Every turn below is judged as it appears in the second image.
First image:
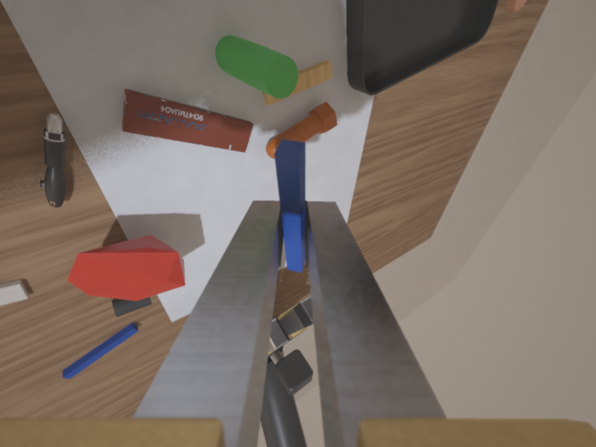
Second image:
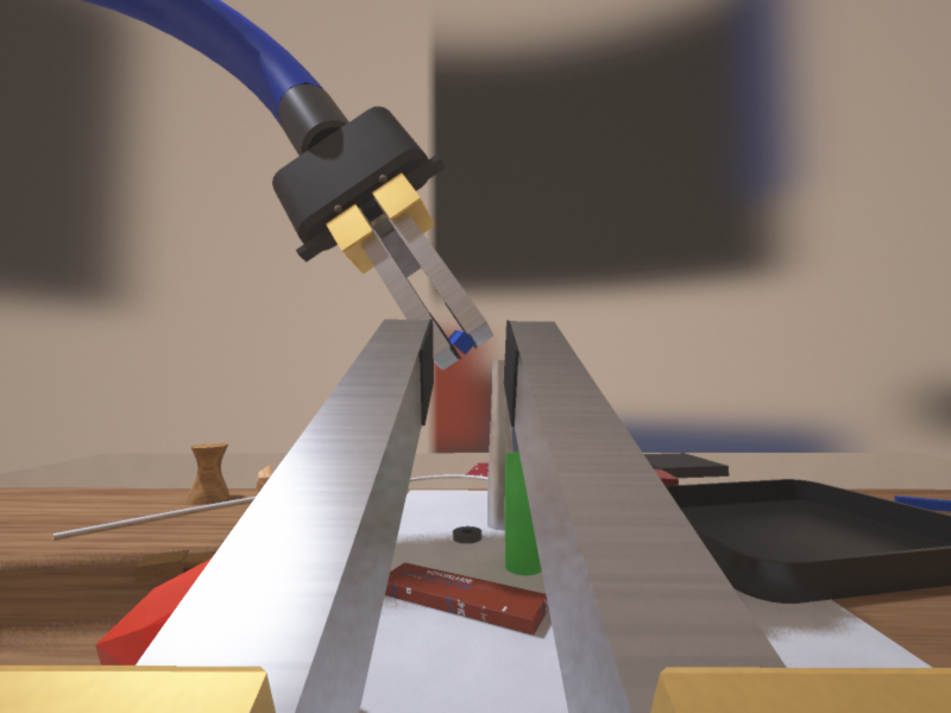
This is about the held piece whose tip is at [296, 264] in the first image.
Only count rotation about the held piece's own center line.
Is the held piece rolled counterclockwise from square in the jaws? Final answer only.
yes
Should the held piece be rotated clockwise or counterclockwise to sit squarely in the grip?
clockwise
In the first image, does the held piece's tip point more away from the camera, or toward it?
away
